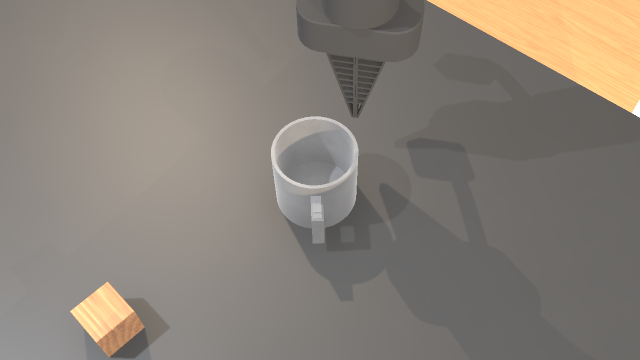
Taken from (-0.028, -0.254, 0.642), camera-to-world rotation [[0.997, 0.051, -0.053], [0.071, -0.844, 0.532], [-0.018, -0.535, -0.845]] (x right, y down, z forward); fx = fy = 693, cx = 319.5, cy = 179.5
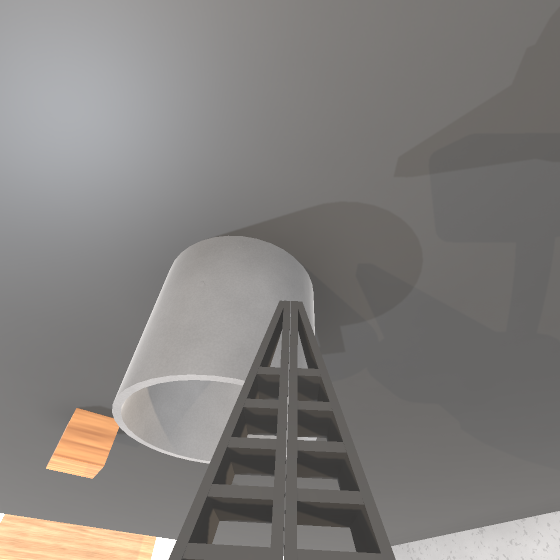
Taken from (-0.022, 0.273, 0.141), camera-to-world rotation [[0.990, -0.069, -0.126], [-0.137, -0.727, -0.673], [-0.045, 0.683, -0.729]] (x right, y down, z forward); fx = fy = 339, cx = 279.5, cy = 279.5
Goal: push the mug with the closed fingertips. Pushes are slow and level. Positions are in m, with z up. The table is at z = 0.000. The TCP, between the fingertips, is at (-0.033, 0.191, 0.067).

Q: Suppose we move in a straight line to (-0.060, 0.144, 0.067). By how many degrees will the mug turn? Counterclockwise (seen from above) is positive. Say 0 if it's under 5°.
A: 0

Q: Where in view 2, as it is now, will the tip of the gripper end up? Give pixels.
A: (241, 386)

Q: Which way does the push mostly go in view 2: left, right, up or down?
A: down
